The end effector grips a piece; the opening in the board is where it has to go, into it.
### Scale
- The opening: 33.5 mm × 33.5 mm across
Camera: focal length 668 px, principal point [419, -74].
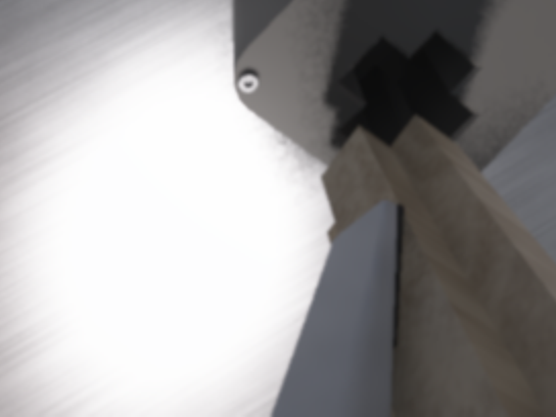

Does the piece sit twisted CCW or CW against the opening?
It sits twisted 3° CCW.

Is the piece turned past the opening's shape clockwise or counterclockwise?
counterclockwise

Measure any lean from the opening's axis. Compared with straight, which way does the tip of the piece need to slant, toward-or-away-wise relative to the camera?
Toward the camera

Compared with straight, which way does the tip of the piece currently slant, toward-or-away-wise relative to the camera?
Away from the camera

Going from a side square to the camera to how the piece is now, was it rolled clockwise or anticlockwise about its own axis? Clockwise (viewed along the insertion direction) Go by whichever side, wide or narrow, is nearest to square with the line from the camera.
Anticlockwise

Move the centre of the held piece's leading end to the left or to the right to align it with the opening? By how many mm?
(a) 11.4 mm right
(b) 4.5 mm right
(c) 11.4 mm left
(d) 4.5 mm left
a

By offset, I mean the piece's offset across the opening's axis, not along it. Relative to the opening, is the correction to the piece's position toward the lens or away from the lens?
Toward the lens

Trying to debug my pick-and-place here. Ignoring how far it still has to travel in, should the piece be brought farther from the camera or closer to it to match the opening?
Closer

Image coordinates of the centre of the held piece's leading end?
[394, 188]

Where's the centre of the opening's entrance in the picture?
[410, 100]

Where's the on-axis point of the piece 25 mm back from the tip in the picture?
[426, 249]

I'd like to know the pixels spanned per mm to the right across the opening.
4.2

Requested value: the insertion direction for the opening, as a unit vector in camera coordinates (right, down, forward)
[-0.27, -0.26, 0.93]

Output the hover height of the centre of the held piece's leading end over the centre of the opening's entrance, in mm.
12.8

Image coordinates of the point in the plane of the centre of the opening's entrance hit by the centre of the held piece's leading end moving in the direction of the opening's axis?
[382, 155]
